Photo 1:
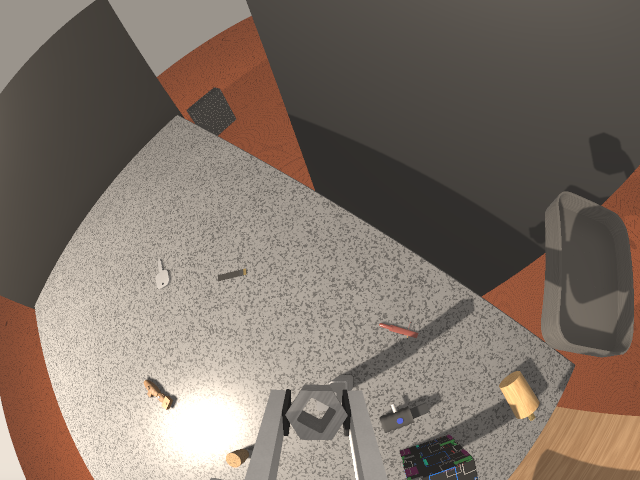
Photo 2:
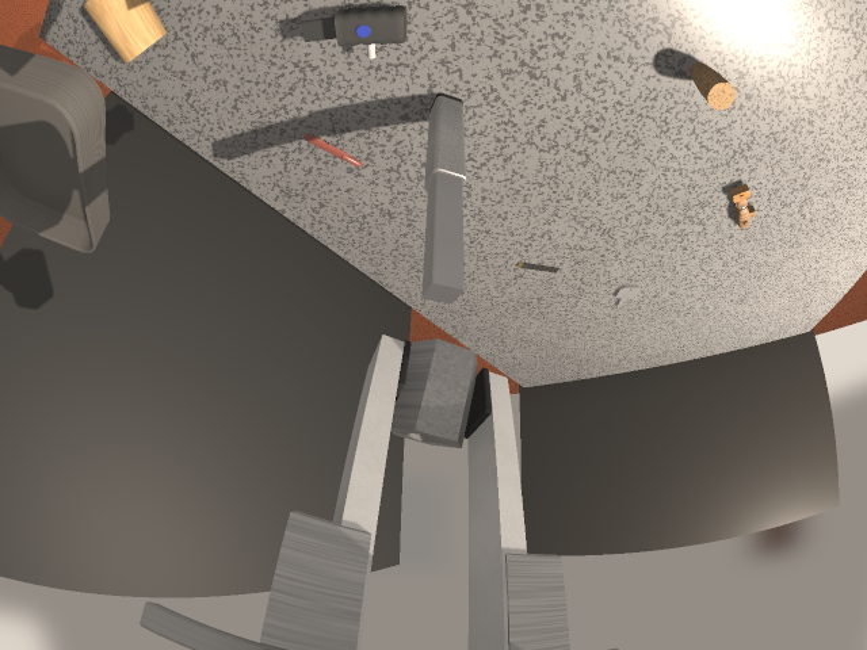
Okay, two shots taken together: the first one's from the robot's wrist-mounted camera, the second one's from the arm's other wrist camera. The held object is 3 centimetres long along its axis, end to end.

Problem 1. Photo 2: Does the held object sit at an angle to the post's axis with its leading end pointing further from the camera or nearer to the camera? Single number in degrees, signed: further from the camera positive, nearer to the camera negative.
3
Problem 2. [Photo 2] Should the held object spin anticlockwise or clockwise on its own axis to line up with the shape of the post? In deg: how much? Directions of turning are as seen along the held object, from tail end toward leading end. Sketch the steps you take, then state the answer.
Across its leading end, its midline runs from x=417, y=357 to x=473, y=351
Matched to the post, that would run from x=431, y=364 to x=458, y=343
So it's rolled about 30° clockwise
Answer: Anticlockwise, 30°
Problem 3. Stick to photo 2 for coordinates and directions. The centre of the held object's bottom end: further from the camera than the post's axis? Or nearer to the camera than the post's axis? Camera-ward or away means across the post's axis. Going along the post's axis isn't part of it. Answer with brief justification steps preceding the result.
Photo 2: leading end at x=443, y=355, post at x=442, y=294
Photo 1: leading end at x=316, y=404, post at x=326, y=401
Let g be the gap along the axis, d the offset away from photo 2's camera, and s the offset to the right in photo 2
s ≈ 0.9 mm
In photo 2 it looks 21.4 mm out along the axis: 0.88 g + 0.48 d = 21.4
In photo 1 it looks -2.8 mm across the axis (right is positive): -0.89 d - 0.46 s = -2.8
Solving: g = 22.9 mm, d = 2.7 mm
Answer: Further
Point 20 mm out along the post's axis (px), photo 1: x=320, y=407
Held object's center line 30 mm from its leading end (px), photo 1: x=316, y=415
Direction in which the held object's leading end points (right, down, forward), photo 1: [-0.02, 0.45, 0.89]
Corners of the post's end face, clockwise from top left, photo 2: x=432, y=283, x=465, y=290, x=451, y=304, x=421, y=298
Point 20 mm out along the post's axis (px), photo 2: x=441, y=344
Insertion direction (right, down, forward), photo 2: [0.03, -0.91, 0.42]
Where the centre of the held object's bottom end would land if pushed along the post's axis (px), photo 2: x=445, y=297
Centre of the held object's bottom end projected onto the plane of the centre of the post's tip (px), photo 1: x=323, y=398
